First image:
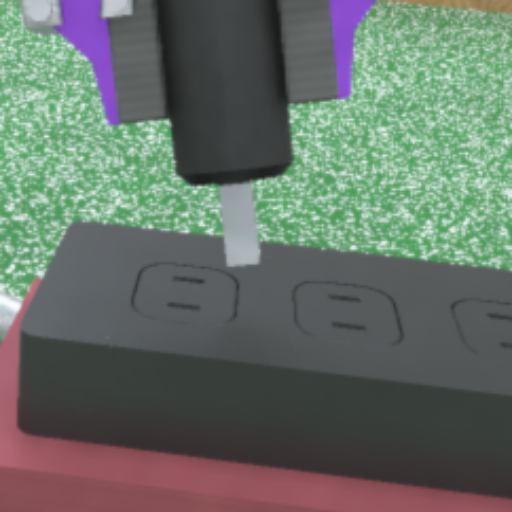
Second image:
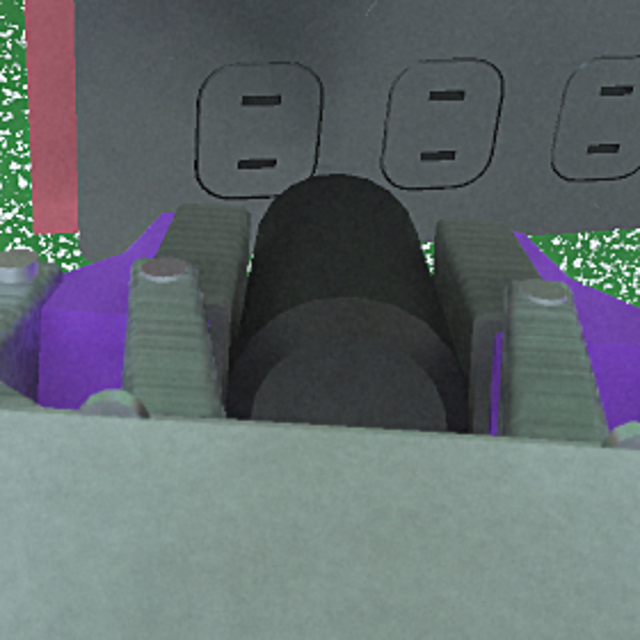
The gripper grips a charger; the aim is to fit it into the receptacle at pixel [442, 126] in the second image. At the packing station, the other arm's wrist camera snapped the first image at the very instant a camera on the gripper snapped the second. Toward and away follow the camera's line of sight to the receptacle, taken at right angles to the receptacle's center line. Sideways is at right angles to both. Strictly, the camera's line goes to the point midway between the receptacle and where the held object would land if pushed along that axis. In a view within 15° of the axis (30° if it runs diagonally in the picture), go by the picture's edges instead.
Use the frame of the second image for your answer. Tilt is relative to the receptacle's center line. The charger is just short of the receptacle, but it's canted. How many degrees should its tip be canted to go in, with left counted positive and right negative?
+3°

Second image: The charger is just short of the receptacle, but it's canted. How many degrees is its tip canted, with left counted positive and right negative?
-3°

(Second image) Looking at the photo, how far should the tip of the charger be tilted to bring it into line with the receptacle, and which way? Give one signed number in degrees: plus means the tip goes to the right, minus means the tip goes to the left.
-3°

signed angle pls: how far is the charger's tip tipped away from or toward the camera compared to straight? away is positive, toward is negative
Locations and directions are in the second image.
+21°

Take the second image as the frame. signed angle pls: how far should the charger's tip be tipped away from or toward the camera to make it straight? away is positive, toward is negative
-21°

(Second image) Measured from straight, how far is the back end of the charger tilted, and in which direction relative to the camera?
21°, toward the camera

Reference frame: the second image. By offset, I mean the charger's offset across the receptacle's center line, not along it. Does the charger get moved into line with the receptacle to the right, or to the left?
right

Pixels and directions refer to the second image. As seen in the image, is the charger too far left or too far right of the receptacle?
Too far left
